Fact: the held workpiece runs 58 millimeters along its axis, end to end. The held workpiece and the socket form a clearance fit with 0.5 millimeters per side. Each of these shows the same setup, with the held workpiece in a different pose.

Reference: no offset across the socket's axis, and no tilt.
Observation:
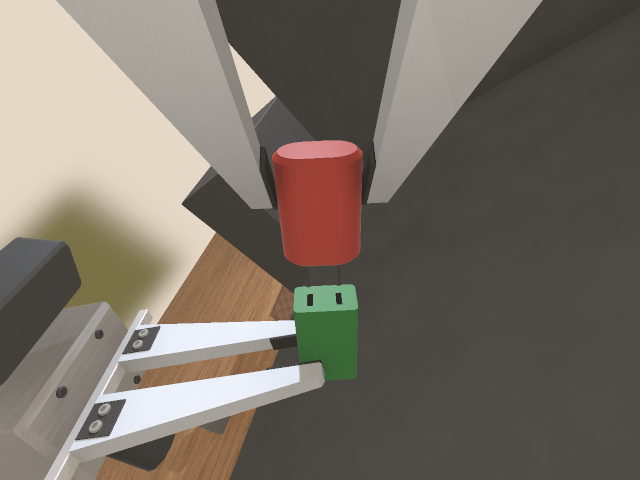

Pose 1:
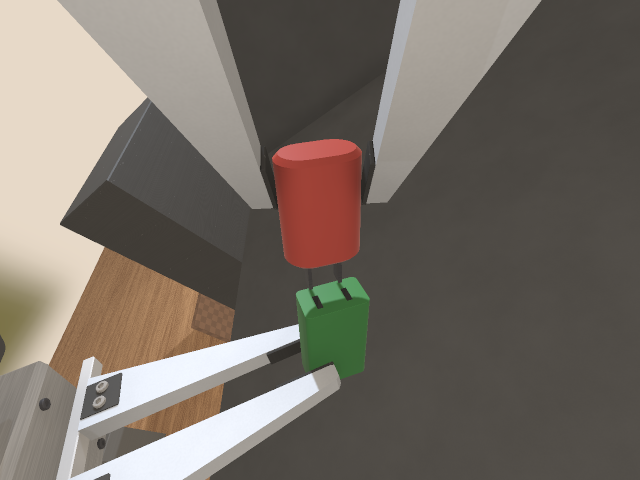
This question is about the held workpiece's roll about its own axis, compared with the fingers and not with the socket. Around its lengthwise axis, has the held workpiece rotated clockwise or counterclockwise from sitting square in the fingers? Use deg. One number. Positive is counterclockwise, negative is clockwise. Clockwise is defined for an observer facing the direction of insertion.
15.4

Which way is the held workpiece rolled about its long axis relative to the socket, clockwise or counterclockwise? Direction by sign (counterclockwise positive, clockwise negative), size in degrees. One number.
-2.9

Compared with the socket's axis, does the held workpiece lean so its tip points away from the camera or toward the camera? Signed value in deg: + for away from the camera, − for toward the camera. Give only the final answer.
-2.2

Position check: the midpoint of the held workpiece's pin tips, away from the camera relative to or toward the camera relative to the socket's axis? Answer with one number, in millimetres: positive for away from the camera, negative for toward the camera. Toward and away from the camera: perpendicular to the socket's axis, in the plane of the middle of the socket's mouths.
7
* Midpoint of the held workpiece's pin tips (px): (323, 282)
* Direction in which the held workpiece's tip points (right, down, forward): [0.04, 0.83, 0.55]
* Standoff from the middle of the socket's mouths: 2 mm

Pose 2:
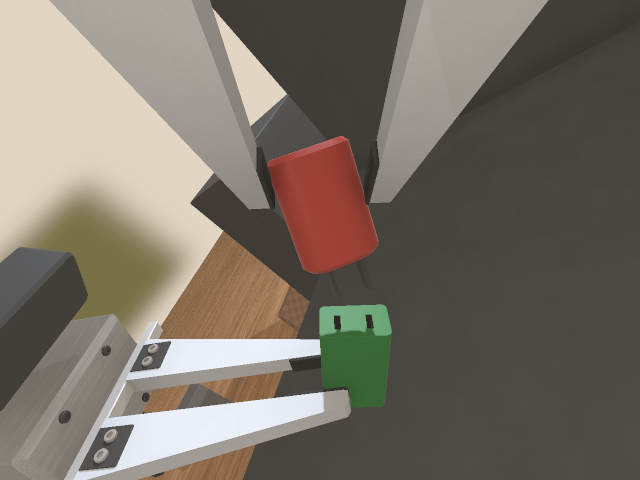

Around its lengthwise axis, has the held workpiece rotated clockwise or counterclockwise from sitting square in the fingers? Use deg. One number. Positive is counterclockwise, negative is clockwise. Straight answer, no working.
14.0

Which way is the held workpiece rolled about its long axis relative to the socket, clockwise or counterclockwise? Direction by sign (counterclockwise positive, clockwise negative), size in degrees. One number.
17.7

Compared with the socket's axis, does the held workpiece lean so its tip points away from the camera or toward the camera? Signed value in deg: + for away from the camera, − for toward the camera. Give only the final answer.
-16.0

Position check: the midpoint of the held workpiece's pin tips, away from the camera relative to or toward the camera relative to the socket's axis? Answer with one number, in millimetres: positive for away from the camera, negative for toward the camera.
5
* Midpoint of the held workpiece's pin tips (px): (353, 293)
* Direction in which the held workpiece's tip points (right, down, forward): [0.32, 0.91, 0.26]
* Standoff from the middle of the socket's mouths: 11 mm

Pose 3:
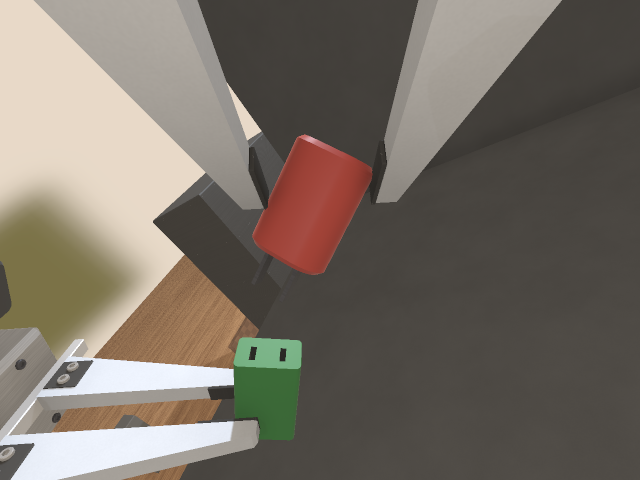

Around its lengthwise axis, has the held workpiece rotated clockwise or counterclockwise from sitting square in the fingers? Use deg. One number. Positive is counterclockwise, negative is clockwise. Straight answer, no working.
-18.7

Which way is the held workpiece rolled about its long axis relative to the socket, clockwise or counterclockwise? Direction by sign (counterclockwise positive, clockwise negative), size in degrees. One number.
-24.3

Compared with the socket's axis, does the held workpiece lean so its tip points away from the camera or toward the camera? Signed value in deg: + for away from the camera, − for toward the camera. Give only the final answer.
-13.2

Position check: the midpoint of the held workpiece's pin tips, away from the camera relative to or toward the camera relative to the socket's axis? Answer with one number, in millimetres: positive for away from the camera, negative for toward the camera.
0
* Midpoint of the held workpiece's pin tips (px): (269, 291)
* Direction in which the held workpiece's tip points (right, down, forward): [-0.44, 0.88, 0.19]
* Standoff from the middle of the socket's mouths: 33 mm

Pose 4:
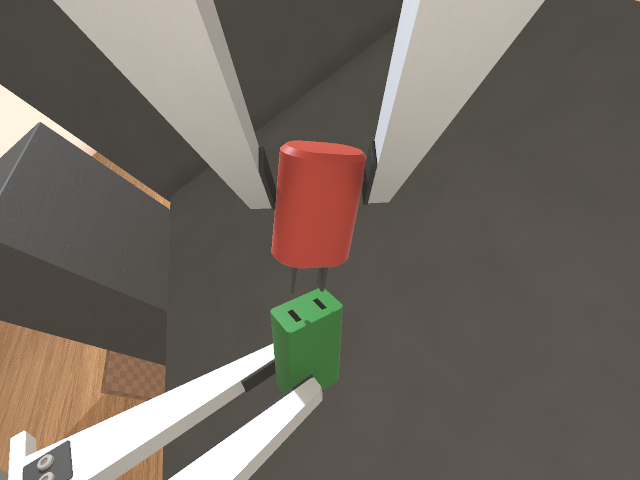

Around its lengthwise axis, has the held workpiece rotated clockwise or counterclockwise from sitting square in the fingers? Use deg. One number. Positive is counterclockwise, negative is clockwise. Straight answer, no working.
15.6

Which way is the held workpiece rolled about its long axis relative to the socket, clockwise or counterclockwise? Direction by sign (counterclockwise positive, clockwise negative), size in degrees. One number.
-18.7

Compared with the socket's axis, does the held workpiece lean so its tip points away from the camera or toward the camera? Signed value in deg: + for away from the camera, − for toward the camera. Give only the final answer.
-4.3

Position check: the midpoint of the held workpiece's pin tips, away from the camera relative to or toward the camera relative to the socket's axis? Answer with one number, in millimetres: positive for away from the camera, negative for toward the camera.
2
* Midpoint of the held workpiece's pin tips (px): (305, 288)
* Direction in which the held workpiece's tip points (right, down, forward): [-0.14, 0.89, 0.44]
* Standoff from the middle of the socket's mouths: 10 mm

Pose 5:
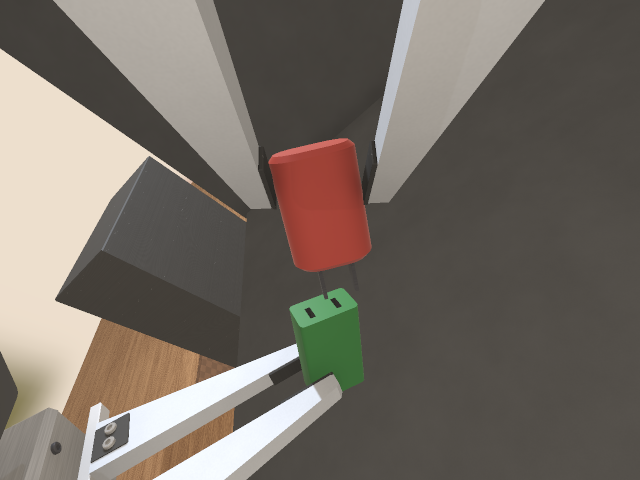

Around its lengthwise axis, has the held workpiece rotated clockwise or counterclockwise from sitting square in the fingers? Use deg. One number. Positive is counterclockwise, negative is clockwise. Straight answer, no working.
8.3

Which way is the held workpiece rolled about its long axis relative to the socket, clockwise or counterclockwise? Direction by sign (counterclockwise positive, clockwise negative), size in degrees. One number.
-13.8

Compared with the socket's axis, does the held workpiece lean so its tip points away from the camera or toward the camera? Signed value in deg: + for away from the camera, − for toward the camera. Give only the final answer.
-6.2

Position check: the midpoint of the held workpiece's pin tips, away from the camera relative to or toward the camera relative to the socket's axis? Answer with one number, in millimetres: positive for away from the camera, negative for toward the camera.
-9
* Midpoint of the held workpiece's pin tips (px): (340, 291)
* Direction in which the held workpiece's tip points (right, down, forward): [0.20, 0.91, 0.37]
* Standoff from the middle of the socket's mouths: 14 mm

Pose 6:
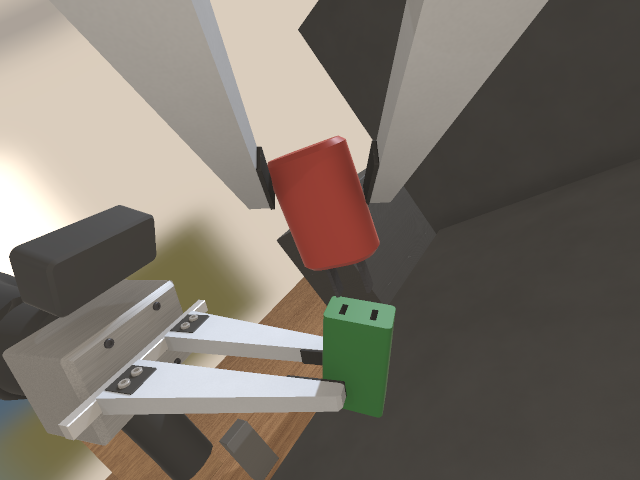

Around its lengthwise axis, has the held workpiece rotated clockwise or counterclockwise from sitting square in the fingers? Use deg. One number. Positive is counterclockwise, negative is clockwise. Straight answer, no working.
-19.8

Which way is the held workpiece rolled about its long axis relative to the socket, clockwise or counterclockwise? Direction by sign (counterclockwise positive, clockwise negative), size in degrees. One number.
-1.2

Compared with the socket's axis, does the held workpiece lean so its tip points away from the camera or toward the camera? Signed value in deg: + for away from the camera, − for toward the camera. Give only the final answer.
-3.1

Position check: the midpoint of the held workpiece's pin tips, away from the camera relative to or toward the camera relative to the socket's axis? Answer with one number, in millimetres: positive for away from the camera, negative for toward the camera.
-2
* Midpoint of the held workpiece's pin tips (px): (355, 291)
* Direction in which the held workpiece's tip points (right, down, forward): [0.34, 0.89, 0.29]
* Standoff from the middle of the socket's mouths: 11 mm

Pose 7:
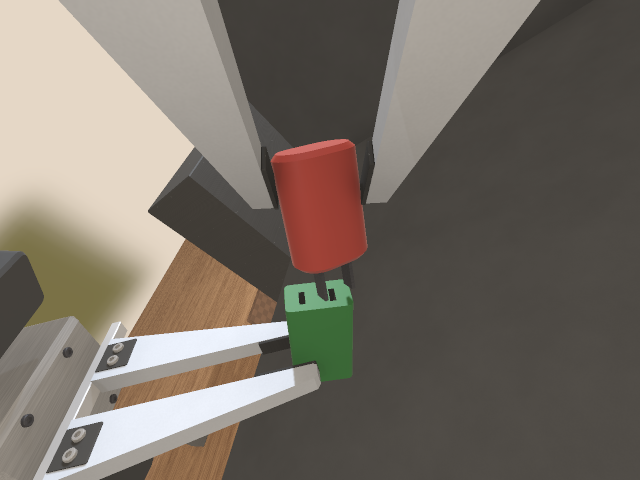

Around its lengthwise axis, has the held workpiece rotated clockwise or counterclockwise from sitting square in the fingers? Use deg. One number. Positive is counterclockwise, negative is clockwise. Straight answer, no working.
29.0

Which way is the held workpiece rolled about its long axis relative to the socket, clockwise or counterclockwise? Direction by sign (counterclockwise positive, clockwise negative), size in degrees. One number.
24.2

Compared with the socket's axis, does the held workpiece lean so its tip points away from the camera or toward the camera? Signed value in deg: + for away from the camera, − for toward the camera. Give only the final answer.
-11.6

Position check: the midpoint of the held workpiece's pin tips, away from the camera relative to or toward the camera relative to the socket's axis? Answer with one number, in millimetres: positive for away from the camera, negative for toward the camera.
-3
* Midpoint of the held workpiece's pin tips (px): (336, 292)
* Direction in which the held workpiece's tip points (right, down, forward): [0.16, 0.91, 0.37]
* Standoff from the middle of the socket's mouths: 4 mm
